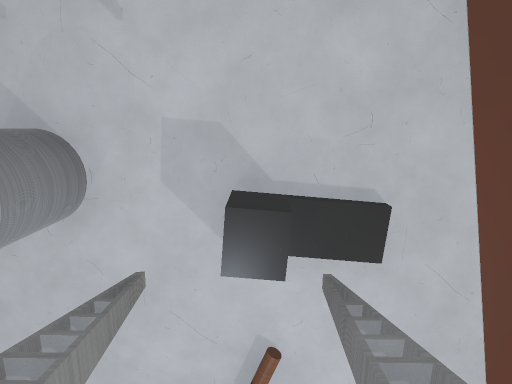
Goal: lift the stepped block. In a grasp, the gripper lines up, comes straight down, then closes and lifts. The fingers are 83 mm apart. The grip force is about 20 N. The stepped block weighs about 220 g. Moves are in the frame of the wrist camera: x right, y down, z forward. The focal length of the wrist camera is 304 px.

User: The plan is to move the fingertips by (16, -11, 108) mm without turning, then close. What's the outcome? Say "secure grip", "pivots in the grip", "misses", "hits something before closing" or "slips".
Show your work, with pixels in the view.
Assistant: Open fingertips: (212, 228) and (313, 229)
Their height above the table: 38 mm
Way in: clear.
The fingers overlap it by 24 mm from their tips.
Width at the pads: 50 mm
Once gripped, the pads press on it head-on.
Weight: about 220 g
Center of mass: (280, 230), 22 mm horizontally from the middle of where it's gripped
The pads can hold that.
Answer: secure grip
